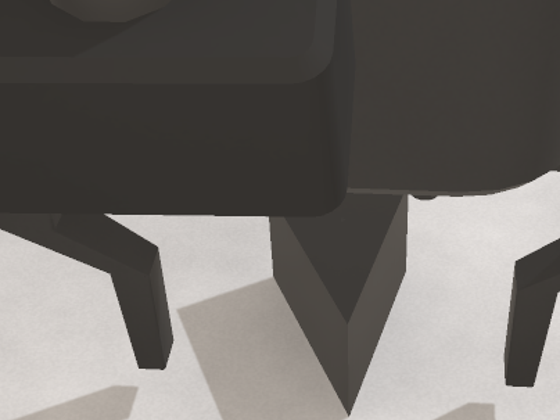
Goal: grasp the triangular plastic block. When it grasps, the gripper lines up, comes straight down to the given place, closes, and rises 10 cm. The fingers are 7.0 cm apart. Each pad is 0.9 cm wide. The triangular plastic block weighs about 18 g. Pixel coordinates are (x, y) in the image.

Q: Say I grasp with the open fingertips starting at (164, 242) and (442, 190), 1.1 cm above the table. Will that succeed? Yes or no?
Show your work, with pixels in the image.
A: Way in: clear.
Between the pads: nothing. They close 0.3 cm to the side of it.
Answer: No
